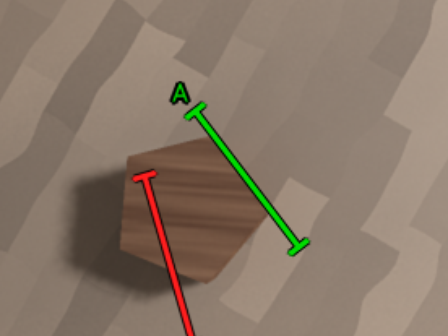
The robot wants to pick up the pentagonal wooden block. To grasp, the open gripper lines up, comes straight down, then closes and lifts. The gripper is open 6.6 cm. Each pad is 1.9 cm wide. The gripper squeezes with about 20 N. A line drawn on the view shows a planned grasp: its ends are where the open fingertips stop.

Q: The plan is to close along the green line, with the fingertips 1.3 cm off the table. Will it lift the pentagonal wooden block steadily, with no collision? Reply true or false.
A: true
